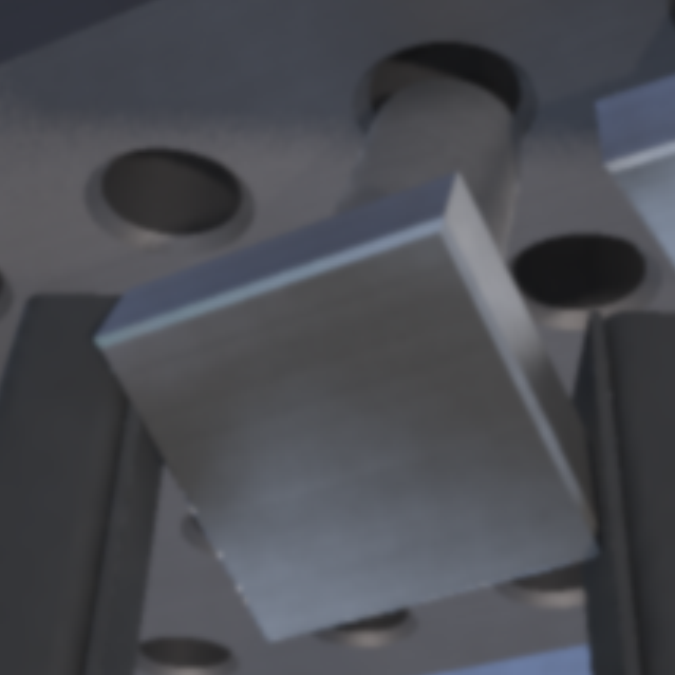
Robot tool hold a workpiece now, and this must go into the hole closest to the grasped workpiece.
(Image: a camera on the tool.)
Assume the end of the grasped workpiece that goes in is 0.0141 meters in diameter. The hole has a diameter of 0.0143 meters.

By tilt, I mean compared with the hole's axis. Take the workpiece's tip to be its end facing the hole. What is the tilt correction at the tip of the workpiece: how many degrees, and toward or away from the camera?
25° toward the camera
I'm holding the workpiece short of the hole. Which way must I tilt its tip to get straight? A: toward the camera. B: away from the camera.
A
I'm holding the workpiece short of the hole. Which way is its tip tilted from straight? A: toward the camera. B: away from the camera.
B
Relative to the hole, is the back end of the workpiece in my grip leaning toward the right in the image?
No
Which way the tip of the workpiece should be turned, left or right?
It should be turned to the left.
